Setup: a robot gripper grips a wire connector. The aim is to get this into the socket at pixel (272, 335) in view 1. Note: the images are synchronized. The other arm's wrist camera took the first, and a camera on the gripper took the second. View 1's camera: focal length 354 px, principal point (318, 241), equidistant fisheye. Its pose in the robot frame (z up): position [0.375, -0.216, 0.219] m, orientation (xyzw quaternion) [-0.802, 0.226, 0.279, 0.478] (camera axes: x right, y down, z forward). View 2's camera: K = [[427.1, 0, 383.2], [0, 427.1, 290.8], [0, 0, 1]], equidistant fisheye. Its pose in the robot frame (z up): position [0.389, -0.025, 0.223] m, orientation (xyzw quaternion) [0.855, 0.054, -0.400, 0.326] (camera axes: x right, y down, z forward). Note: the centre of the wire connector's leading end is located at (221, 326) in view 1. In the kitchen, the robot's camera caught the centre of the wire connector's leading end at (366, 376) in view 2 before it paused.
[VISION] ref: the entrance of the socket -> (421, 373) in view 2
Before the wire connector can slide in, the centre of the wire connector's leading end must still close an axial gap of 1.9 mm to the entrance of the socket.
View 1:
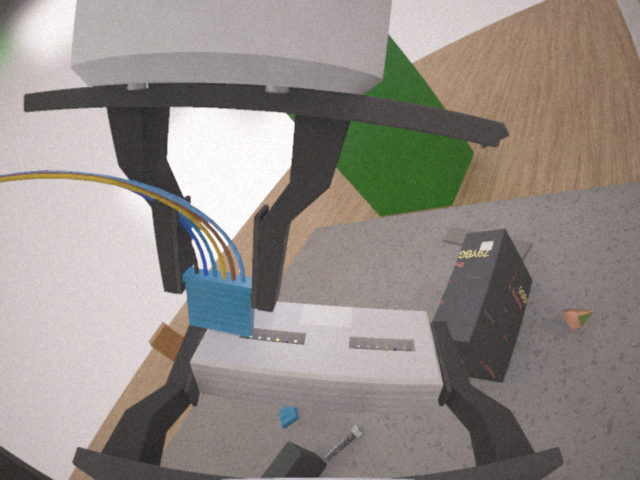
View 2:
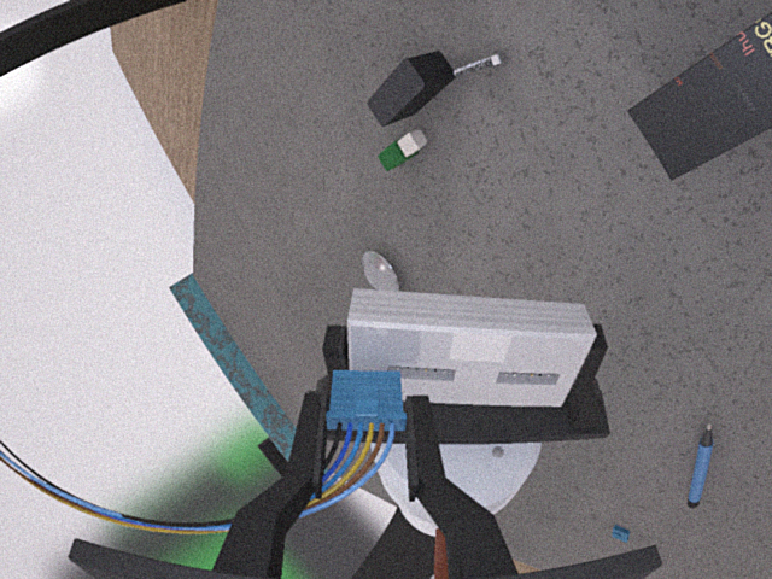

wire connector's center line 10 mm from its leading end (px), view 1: (220, 302)
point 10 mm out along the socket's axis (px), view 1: (271, 311)
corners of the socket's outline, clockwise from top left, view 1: (243, 326), (306, 333), (304, 344), (239, 337)
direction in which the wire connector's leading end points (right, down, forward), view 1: [-0.11, 0.91, 0.40]
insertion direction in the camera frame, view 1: [-0.02, 0.90, 0.44]
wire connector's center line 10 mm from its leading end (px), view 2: (366, 400)
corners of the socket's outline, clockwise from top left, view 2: (388, 365), (455, 369), (453, 381), (387, 377)
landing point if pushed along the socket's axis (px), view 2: (367, 371)
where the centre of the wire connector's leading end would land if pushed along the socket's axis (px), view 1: (222, 331)
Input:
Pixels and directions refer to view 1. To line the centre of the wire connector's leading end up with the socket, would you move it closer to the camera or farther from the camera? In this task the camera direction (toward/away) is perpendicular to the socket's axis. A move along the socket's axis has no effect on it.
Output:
closer
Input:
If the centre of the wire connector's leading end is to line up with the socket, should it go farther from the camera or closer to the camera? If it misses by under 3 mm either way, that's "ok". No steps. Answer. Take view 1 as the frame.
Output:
closer
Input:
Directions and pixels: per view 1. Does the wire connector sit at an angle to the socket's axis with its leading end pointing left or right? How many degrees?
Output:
5.7° left
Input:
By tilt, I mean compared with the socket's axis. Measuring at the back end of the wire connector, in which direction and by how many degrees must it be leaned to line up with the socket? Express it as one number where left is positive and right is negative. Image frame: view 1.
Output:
+5.7°
